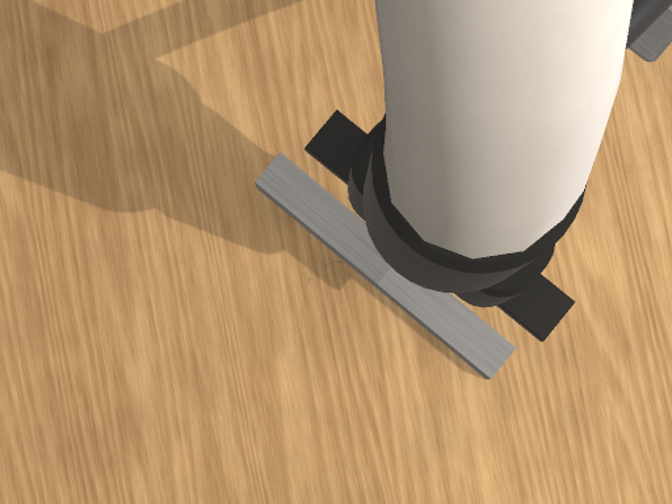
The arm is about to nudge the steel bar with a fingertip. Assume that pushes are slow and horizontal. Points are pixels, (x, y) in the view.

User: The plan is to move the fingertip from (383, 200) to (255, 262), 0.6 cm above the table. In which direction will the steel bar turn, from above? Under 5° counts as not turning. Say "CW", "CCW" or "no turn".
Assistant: CCW

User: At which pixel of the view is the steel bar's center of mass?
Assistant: (383, 266)
